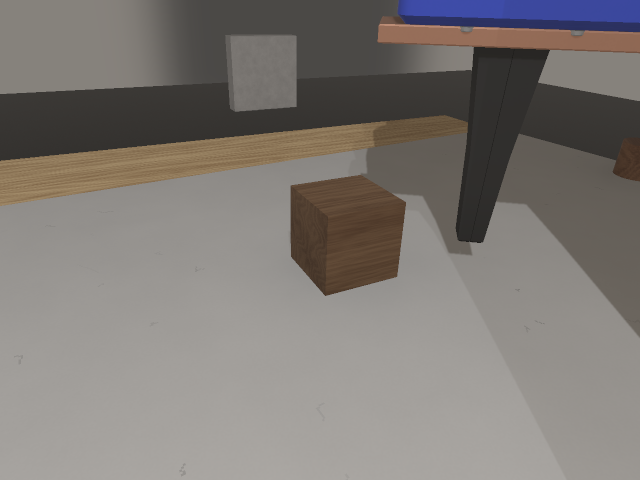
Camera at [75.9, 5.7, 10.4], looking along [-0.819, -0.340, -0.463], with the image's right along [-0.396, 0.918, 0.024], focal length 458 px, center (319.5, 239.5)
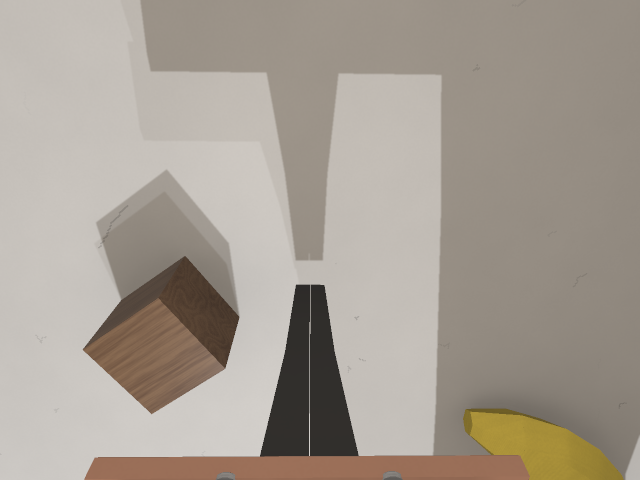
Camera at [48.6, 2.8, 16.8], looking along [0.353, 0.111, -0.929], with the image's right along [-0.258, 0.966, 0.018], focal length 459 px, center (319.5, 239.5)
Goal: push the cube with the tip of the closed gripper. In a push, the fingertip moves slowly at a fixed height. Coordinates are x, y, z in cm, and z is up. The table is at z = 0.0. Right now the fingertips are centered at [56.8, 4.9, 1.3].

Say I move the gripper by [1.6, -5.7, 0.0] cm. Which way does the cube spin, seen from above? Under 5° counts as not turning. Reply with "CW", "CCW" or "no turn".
CCW
